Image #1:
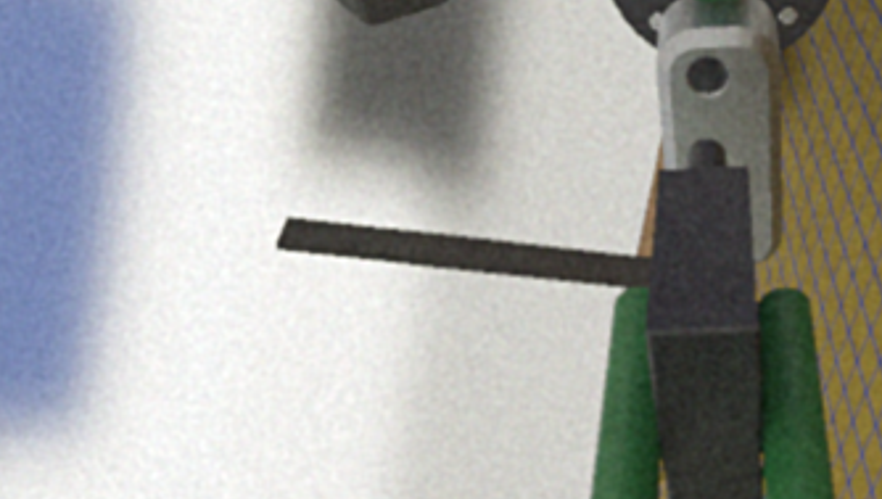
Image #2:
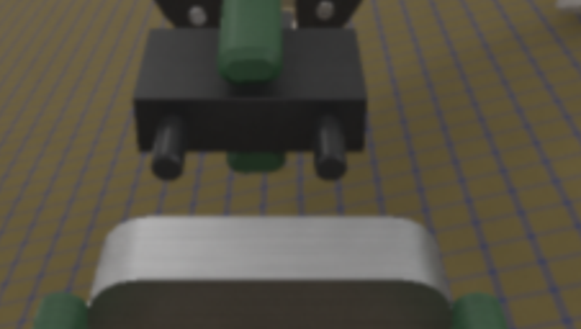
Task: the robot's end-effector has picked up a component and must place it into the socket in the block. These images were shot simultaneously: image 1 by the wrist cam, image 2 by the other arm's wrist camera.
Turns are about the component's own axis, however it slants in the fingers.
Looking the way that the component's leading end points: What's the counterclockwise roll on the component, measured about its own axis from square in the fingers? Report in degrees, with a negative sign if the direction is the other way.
3
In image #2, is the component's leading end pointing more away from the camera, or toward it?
Toward
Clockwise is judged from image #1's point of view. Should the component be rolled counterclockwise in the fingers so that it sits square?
No
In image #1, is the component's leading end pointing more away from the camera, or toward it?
Away
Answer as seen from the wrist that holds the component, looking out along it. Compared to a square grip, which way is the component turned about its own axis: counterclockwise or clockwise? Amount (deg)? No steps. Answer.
3° counterclockwise
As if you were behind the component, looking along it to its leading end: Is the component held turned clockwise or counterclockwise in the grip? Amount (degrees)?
3° counterclockwise
